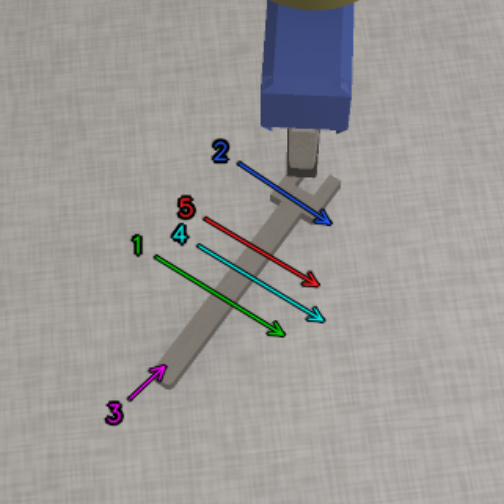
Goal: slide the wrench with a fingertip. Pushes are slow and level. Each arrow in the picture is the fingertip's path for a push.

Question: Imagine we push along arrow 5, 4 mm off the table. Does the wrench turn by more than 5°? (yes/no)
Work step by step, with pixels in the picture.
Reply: The push goes from (205, 218) to (317, 285).
In the picture, it goes mostly right.
The center of mass is at (251, 263).
The push's line passes above the center of mass.
Pushing right, above the center of mass, turns it clockwise.
Answer: yes
